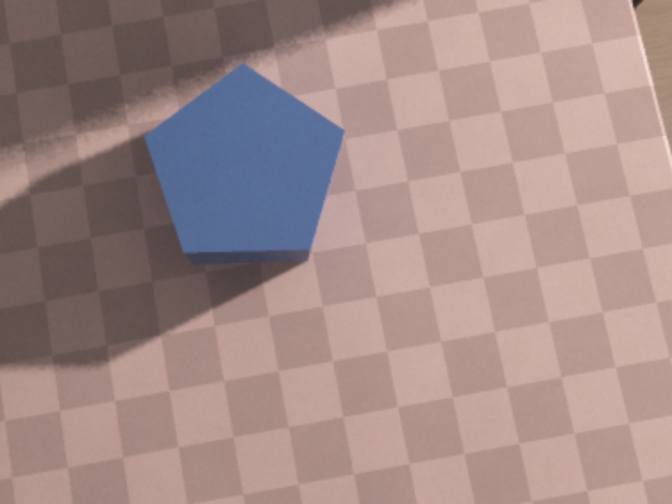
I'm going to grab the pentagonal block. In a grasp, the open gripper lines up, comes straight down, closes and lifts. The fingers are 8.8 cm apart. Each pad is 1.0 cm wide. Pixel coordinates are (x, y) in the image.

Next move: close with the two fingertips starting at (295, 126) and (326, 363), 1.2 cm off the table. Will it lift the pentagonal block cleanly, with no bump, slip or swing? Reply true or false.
false
